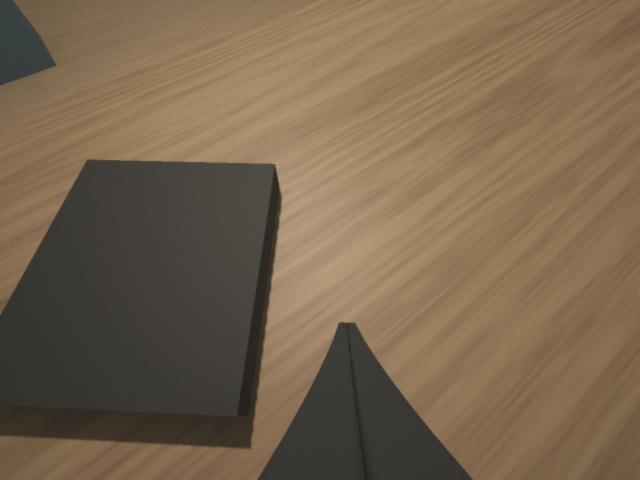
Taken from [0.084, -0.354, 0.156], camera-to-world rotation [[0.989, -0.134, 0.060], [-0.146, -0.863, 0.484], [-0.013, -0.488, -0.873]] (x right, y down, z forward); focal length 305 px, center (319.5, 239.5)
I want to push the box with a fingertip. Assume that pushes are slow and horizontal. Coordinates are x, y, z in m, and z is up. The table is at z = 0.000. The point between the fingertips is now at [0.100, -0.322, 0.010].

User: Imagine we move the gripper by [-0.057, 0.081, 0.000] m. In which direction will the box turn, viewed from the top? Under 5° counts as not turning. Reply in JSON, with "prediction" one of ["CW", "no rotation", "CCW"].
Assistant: {"prediction": "CCW"}

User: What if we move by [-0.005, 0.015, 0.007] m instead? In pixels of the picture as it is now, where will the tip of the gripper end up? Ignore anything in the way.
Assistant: [330, 294]

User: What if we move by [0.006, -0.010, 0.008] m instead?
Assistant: [365, 344]

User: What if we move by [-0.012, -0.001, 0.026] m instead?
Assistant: [322, 317]

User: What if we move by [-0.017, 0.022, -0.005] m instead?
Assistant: [306, 291]

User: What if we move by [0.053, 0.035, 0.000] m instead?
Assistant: [431, 247]
